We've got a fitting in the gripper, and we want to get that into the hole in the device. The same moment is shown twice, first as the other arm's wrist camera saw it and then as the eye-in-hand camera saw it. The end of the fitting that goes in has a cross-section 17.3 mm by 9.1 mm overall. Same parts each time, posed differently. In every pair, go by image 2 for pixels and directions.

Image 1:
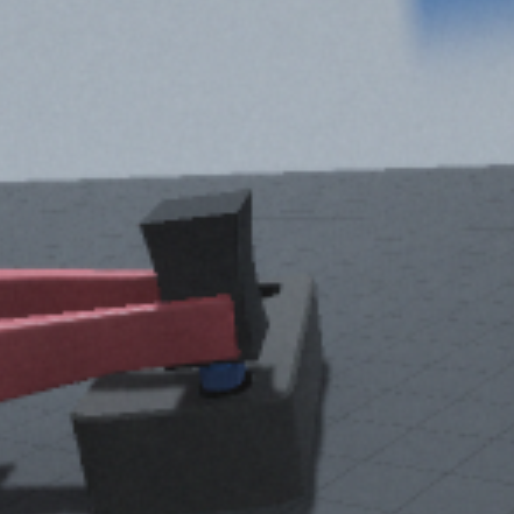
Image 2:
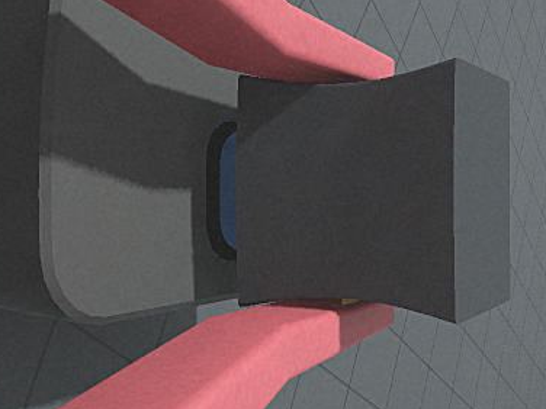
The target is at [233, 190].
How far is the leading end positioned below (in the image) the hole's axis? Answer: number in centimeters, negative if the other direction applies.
0.00

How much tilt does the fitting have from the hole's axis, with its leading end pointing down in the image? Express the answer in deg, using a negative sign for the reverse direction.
0

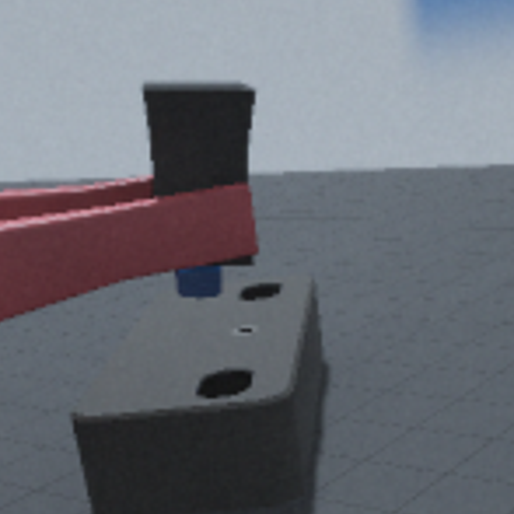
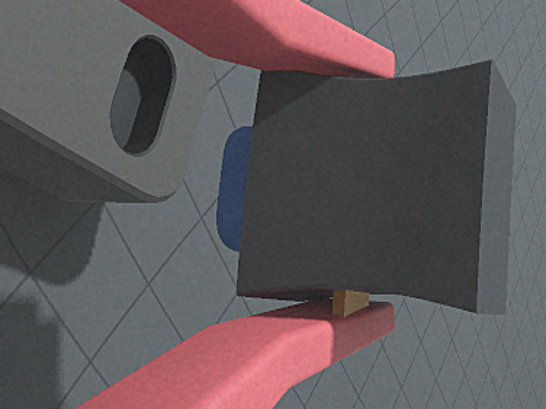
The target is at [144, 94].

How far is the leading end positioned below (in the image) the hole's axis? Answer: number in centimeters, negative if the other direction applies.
1.45

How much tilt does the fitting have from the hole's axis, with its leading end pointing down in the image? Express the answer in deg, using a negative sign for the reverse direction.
-2

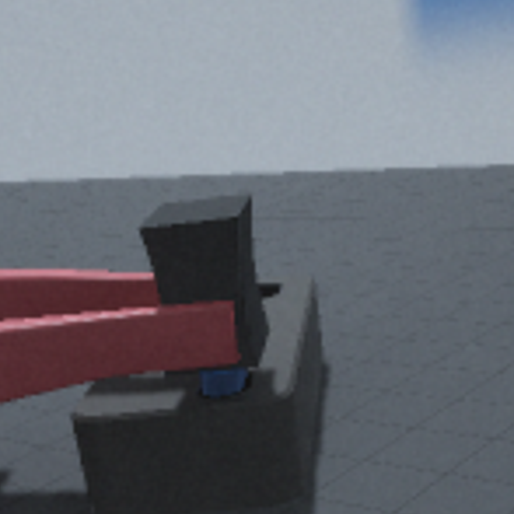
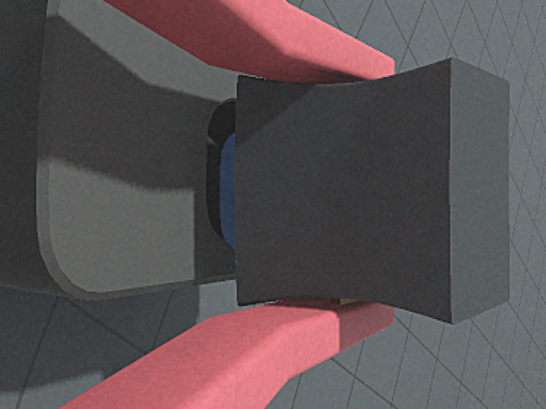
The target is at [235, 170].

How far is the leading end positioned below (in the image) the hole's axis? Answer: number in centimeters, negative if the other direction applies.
0.28

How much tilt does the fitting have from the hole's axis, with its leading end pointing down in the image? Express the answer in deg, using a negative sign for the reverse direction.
0

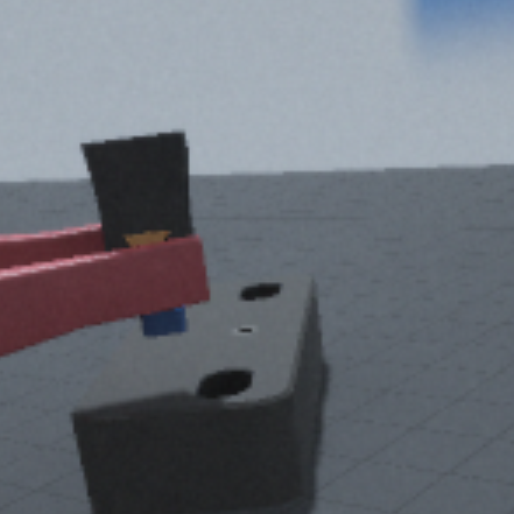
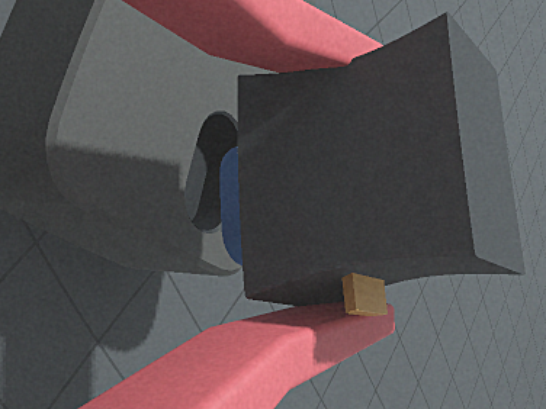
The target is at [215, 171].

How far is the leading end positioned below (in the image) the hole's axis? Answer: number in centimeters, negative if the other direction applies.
0.55

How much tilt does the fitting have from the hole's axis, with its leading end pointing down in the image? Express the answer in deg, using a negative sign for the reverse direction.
12

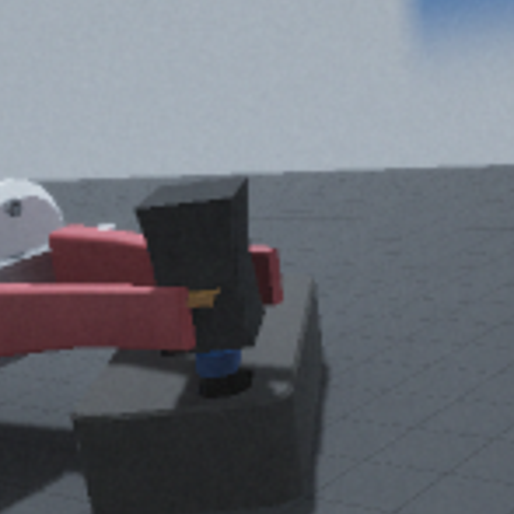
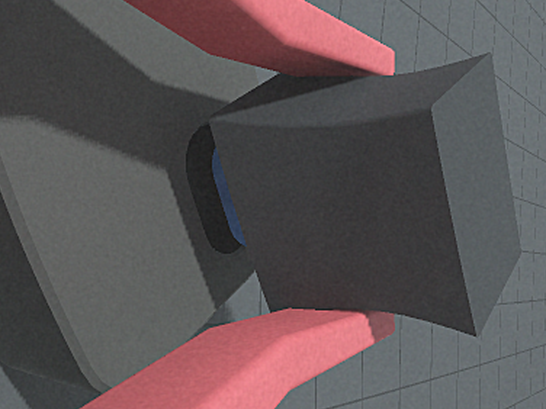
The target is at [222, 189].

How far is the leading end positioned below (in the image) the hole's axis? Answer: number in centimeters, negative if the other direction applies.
0.00

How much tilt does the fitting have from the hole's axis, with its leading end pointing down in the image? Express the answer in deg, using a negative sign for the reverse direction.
0

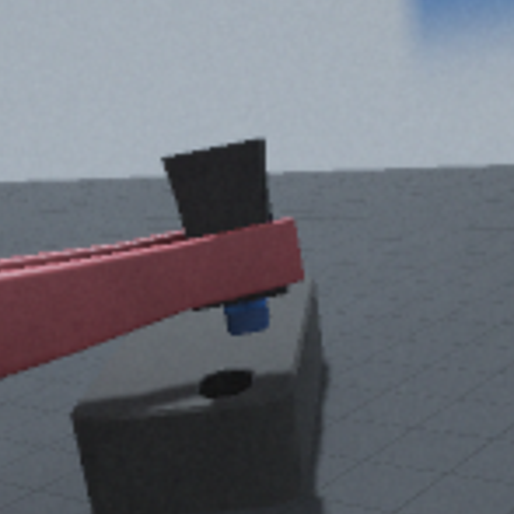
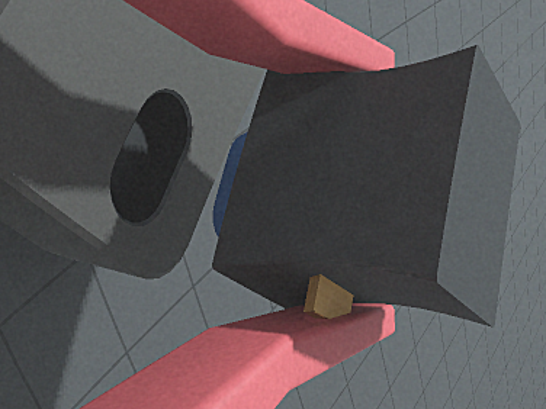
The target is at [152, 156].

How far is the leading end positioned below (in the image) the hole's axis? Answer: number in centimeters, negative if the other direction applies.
0.29

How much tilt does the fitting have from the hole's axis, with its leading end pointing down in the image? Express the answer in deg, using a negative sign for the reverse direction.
6
